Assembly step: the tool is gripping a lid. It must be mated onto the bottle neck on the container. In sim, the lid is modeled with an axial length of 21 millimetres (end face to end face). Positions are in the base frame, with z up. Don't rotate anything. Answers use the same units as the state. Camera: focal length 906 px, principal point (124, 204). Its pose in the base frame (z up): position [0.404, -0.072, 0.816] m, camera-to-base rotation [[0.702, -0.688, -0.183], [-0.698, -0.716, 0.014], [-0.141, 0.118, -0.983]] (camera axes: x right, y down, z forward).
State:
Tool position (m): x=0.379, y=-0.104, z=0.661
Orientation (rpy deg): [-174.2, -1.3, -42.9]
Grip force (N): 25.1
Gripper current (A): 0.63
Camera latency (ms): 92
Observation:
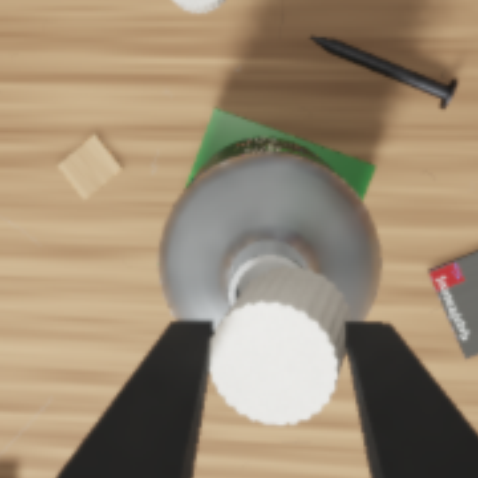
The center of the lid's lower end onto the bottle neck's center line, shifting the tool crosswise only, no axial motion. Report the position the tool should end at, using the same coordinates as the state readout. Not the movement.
x=0.378, y=-0.099, z=0.661
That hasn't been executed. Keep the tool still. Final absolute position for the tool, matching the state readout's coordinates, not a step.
x=0.379, y=-0.104, z=0.661
